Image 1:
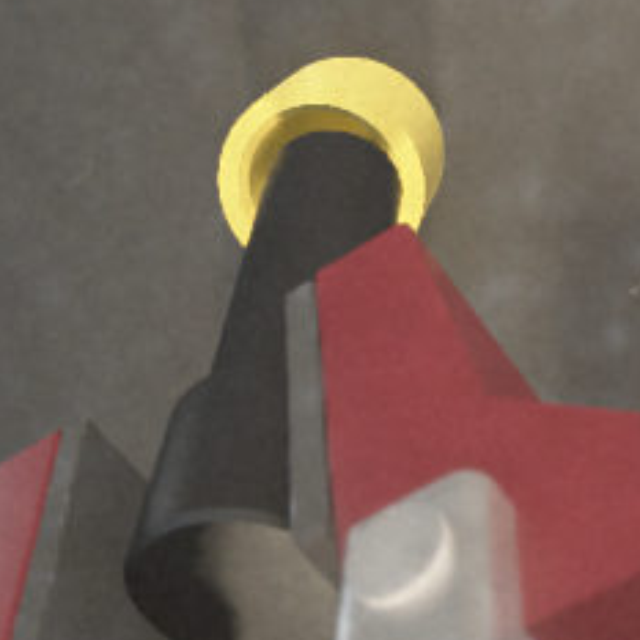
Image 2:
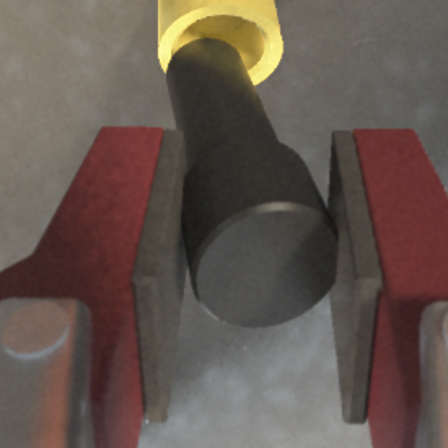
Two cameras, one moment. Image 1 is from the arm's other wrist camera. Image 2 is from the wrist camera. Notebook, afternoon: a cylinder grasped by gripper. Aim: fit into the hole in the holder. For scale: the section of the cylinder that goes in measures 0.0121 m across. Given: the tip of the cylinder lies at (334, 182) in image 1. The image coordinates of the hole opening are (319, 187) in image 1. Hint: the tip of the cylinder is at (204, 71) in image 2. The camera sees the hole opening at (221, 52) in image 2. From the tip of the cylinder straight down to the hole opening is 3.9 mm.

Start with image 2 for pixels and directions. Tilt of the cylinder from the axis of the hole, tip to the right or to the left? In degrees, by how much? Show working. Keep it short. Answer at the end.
Tip at (204, 71)
30 mm back along its center line: (242, 185)
If it were straight, that would be at (218, 244)
The difference has a component of 28.9 px to the right
At about 8.35 px/mm, that's 28.9 / 8.35 = 3.5 mm
Its rear end leans asin(3.5 / 30) = 7° that way, so its tip points to the left
Answer: 7° left

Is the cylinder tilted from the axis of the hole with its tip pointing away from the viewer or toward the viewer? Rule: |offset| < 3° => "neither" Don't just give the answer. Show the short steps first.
If it were straight, the cylinder would be seen about 46° from end-on
It's seen about 28° from end-on
Its rear end leans 46 - 28 = 18° toward the viewer, so its tip points away from the viewer
Answer: away

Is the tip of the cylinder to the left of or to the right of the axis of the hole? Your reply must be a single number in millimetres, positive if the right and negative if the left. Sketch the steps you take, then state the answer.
Tip at (204, 71), hole at (221, 52)
Gap along the axis ≈ 3.9 mm
Pushed straight in, it lands at (203, 53)
Its miss has a component of 18.1 px to the left
Scale that way ≈ 6.33 px/mm
Offset = 18.1 / 6.33 = 2.9 mm
Answer: -2.9
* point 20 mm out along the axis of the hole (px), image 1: (261, 256)
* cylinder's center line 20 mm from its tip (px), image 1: (304, 331)
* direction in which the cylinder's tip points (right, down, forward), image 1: [0.16, -0.56, 0.82]
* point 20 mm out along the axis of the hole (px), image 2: (232, 152)
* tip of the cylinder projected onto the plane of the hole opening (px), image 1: (343, 171)

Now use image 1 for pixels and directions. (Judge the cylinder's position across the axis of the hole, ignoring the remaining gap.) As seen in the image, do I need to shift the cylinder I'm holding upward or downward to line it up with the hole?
downward

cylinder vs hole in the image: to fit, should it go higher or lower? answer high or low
low

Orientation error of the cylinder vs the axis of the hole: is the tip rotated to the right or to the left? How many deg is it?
5° left

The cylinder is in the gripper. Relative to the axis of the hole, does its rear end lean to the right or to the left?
right
